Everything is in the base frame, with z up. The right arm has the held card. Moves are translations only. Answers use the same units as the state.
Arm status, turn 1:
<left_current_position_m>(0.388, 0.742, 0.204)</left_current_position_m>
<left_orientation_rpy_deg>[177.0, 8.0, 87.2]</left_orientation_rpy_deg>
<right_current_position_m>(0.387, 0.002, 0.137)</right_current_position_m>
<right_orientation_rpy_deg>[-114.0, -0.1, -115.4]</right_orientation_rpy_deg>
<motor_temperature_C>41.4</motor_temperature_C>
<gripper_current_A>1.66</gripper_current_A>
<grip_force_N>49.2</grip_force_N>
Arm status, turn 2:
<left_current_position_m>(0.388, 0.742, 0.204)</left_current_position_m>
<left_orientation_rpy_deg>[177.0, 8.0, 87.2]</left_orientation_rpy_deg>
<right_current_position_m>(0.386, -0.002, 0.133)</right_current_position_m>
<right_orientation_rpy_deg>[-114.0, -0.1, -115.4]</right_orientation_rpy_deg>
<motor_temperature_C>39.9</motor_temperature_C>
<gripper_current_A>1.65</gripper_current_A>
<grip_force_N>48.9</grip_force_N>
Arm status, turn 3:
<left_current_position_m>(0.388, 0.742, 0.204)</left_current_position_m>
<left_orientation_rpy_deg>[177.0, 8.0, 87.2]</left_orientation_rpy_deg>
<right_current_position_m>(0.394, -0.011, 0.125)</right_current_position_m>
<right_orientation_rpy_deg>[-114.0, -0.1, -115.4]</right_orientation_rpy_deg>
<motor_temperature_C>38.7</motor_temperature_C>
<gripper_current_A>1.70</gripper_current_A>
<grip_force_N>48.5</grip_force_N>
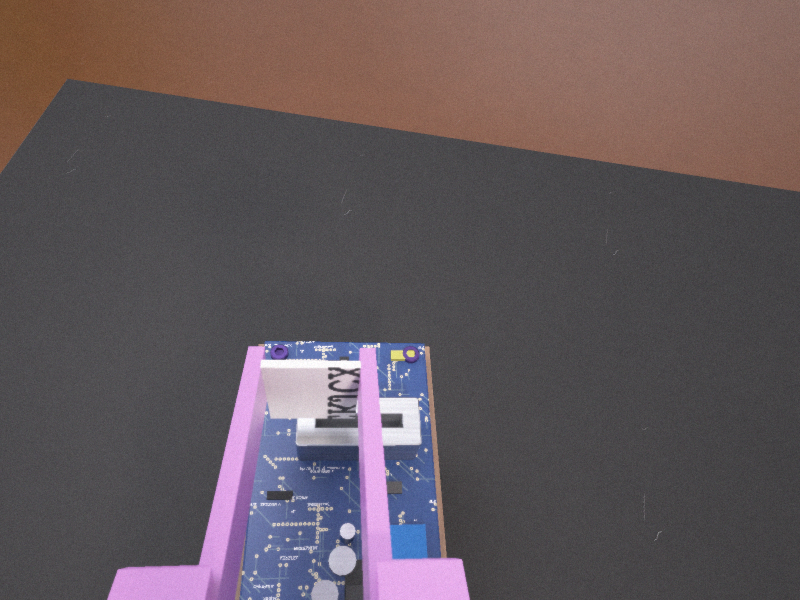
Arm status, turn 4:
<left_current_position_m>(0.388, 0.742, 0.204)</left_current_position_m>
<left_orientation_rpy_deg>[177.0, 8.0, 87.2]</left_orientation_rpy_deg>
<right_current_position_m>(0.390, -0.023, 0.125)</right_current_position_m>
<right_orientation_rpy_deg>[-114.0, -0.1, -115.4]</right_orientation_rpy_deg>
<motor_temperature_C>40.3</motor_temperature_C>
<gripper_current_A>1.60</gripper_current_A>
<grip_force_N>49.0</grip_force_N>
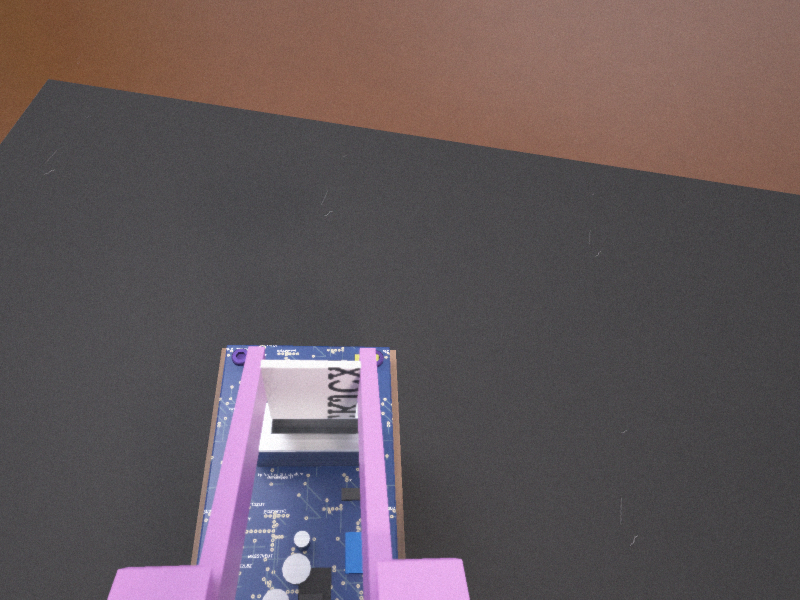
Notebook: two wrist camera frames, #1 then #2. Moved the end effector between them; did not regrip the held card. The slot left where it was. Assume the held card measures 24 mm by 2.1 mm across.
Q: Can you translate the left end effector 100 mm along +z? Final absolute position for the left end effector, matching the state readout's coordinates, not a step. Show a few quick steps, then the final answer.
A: Now at (0.388, 0.742, 0.204)
Move by (0.000, 0.000, 0.100)
x: 0.388 + 0.000 = 0.388
y: 0.742 + 0.000 = 0.742
z: 0.204 + 0.100 = 0.304
=> (0.388, 0.742, 0.304)
